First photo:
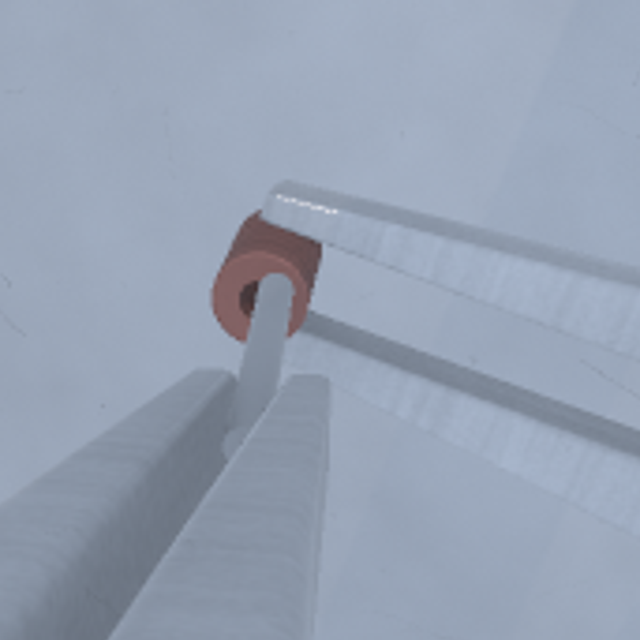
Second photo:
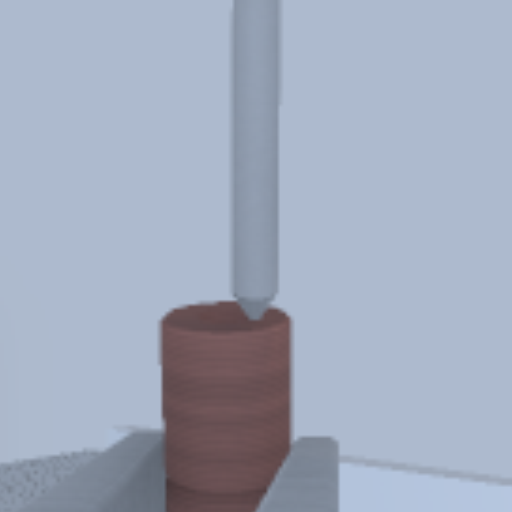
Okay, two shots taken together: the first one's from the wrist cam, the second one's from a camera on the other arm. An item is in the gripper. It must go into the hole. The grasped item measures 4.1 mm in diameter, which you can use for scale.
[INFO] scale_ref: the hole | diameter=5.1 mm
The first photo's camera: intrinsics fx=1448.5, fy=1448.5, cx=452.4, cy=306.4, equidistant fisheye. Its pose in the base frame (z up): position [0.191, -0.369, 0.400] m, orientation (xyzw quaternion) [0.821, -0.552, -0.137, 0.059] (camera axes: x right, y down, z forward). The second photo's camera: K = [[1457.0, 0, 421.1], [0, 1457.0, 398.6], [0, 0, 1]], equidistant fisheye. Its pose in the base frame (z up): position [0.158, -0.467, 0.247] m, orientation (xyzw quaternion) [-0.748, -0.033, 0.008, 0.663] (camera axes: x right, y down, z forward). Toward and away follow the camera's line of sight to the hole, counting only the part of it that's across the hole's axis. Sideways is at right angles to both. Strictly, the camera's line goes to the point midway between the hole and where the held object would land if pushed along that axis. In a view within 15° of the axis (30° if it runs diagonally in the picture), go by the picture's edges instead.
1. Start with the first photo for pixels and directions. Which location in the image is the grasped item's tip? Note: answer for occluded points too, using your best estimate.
(277, 283)
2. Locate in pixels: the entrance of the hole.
(259, 300)
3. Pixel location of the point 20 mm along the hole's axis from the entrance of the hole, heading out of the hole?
(238, 358)
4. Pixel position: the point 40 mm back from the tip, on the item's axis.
(252, 410)
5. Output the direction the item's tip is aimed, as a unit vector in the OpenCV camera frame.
[-0.06, -0.31, 0.95]
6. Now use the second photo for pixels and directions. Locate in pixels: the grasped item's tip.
(254, 319)
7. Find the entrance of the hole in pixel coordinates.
(225, 316)
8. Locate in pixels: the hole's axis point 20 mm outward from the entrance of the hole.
(223, 94)
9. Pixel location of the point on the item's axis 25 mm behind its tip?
(256, 37)
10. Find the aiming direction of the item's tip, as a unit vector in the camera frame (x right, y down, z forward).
[-0.03, 0.94, 0.34]
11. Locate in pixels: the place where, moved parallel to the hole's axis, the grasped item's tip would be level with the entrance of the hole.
(254, 321)
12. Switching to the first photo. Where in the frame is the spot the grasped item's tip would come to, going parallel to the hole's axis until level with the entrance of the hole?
(277, 283)
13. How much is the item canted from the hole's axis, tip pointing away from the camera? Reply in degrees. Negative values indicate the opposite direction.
1
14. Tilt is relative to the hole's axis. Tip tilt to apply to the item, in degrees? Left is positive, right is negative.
-2°
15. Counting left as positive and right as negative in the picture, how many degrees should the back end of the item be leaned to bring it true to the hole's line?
2°
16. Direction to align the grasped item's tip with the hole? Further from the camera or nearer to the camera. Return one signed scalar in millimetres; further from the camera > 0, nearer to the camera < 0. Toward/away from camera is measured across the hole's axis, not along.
2.9
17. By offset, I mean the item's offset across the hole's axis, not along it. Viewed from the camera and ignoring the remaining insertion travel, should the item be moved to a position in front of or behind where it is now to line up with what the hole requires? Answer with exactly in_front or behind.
behind
